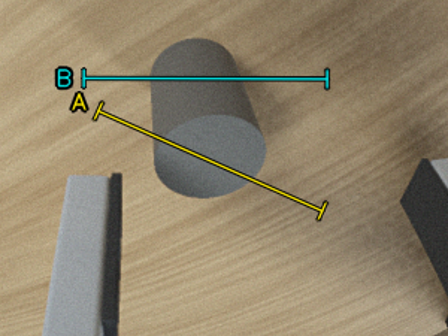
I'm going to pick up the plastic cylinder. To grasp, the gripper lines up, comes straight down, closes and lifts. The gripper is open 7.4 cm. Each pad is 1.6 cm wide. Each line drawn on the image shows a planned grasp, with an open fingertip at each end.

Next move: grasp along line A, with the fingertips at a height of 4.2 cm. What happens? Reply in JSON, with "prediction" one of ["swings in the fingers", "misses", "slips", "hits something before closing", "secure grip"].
{"prediction": "misses"}
